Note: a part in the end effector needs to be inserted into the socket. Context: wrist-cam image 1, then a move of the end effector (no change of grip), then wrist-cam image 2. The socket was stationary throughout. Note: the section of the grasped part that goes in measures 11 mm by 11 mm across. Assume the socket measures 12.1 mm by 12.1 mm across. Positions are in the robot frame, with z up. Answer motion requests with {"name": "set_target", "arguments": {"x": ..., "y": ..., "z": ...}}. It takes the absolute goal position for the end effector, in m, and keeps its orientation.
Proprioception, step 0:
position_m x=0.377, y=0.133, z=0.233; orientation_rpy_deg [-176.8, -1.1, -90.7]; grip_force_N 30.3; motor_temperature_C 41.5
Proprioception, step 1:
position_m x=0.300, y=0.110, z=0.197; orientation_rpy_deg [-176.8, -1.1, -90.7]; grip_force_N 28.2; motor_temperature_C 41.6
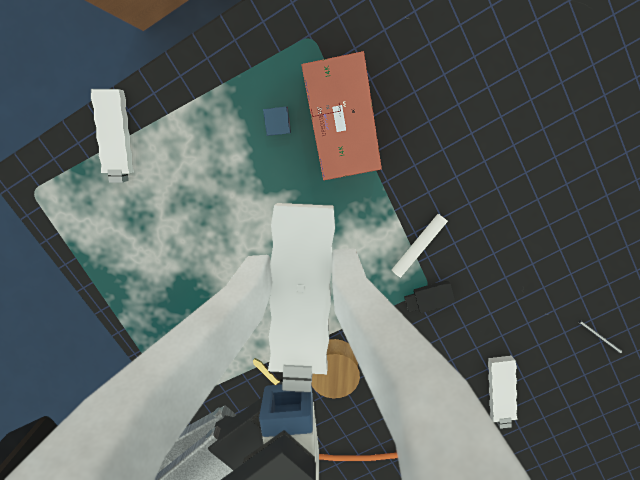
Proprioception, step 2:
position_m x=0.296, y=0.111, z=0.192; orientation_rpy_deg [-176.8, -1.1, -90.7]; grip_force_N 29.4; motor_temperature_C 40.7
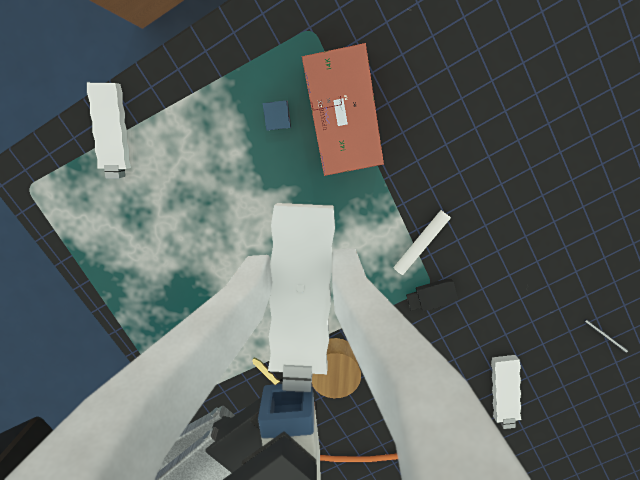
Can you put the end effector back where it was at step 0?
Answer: {"name": "set_target", "arguments": {"x": 0.377, "y": 0.133, "z": 0.233}}

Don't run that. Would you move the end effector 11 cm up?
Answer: {"name": "set_target", "arguments": {"x": 0.296, "y": 0.111, "z": 0.302}}
